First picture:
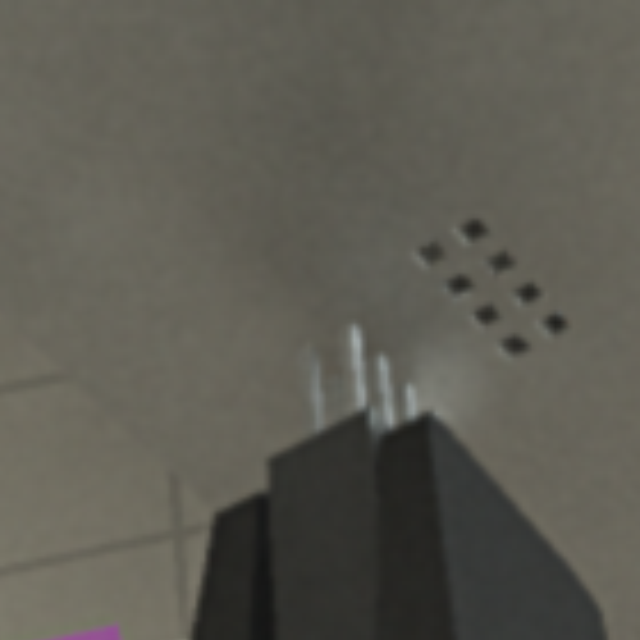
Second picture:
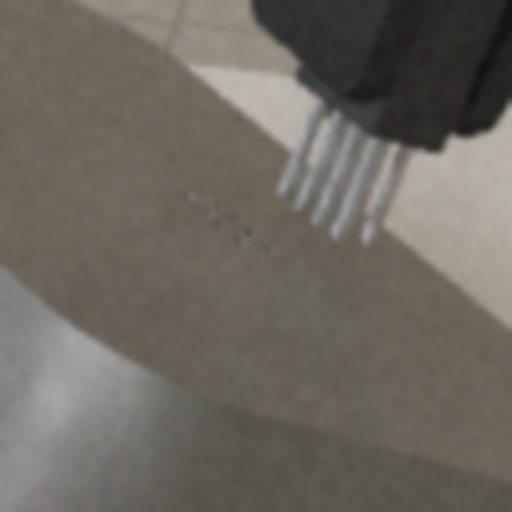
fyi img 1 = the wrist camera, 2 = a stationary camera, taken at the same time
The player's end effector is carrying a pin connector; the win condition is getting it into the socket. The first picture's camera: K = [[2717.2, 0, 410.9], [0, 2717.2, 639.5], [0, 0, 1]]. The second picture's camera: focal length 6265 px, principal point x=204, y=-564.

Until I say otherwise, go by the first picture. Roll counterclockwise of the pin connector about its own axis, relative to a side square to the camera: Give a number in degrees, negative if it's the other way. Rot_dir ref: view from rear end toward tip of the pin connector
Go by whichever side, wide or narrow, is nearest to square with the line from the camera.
30
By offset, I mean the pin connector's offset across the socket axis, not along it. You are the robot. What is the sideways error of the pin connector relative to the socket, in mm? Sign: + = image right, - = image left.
-7 mm
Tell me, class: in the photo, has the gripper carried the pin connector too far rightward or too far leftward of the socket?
It has carried it too far leftward.
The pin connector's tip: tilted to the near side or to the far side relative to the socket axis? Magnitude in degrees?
near side, 1 degree
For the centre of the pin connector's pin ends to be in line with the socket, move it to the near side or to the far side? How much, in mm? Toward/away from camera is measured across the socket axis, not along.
near side, 4 mm
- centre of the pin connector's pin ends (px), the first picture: x=369, y=384
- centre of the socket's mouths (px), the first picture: x=493, y=291
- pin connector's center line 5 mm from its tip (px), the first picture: x=376, y=453
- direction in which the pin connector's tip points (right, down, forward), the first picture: [-0.08, -0.75, 0.65]
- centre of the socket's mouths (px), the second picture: x=226, y=220
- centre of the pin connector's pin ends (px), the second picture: x=324, y=221
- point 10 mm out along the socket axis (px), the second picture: x=286, y=89
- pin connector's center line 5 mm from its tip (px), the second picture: x=351, y=155
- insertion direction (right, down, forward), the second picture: [-0.41, 0.91, 0.10]
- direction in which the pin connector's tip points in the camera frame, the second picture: [-0.37, 0.93, 0.08]
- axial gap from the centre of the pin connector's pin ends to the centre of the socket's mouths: 2 mm
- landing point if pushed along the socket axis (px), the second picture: x=314, y=245
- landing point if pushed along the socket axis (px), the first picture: x=368, y=360
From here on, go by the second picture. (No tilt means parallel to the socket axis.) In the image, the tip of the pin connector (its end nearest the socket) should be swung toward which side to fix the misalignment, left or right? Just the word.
left
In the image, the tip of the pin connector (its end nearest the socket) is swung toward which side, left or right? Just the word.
right
